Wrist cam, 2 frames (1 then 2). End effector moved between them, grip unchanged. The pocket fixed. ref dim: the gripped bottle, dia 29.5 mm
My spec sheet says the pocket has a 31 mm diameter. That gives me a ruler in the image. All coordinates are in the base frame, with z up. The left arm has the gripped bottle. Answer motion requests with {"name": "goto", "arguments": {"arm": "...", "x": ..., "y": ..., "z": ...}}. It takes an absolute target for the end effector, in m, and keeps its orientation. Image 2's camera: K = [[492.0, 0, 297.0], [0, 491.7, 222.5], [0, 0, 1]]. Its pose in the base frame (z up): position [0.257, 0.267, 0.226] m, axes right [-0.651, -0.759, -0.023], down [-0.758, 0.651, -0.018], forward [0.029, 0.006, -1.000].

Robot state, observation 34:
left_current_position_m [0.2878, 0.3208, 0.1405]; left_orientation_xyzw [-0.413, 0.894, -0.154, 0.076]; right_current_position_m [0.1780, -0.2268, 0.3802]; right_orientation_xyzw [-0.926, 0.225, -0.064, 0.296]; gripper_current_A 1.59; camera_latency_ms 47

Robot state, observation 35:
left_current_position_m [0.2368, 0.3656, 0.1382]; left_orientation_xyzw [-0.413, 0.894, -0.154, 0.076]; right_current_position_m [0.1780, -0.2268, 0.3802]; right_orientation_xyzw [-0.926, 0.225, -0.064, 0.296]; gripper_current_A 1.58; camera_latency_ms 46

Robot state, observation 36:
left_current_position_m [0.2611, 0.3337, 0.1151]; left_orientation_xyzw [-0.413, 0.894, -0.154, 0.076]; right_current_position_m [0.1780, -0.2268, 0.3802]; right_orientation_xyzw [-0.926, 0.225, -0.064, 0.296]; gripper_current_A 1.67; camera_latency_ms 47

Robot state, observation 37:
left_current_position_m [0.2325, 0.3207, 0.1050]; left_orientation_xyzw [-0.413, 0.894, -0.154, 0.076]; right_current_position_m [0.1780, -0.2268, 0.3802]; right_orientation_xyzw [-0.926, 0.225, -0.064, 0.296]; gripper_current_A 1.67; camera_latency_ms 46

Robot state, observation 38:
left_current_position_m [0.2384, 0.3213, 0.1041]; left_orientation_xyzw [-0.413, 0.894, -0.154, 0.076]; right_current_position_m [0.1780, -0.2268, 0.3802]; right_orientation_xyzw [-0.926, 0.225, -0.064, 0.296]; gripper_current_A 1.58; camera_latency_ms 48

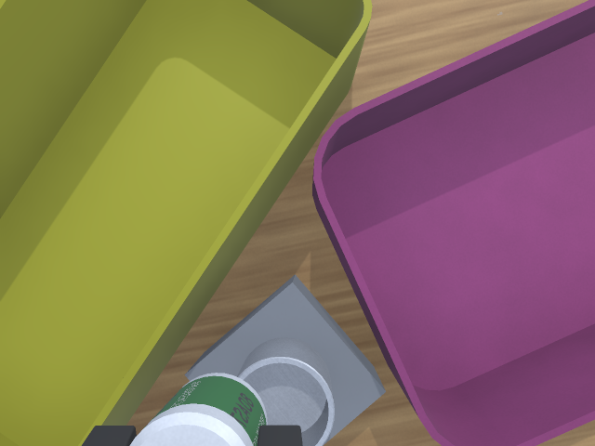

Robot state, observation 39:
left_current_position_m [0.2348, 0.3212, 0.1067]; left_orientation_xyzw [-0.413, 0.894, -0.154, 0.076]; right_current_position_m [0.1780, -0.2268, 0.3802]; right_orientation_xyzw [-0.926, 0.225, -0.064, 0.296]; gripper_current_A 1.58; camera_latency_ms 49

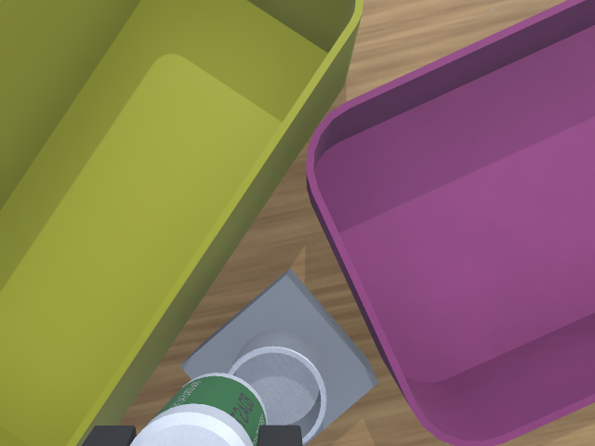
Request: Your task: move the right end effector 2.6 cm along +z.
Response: {"name": "goto", "arguments": {"arm": "right", "x": 0.1780, "y": -0.2268, "z": 0.4062}}
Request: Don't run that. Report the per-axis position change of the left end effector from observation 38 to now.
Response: [-0.0036, -0.0001, 0.0026]
